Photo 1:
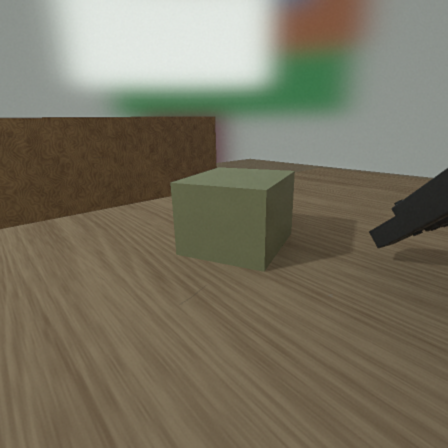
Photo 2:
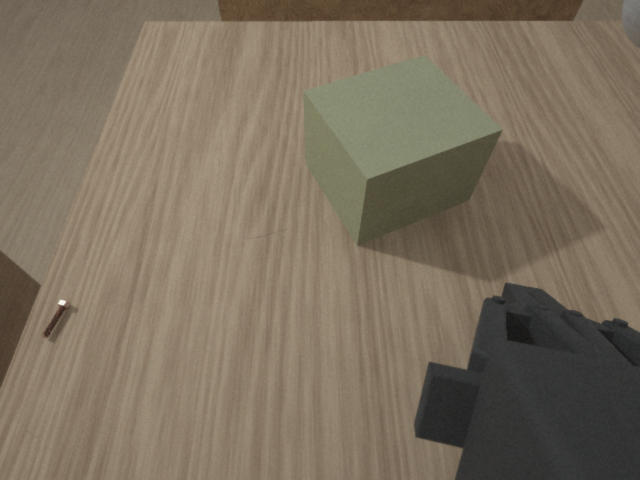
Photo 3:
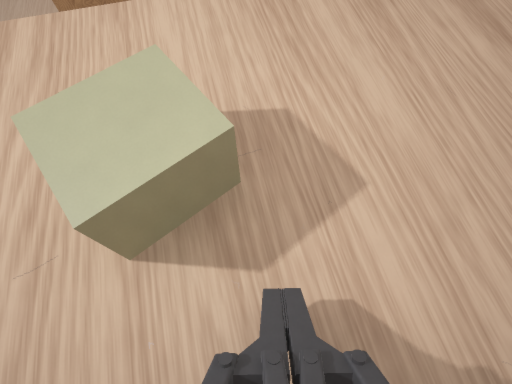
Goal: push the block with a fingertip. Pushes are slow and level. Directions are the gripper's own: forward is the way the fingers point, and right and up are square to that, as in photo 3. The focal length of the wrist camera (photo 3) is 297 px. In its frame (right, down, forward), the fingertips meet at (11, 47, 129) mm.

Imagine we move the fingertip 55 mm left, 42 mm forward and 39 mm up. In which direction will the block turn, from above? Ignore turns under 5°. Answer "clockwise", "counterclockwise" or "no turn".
no turn
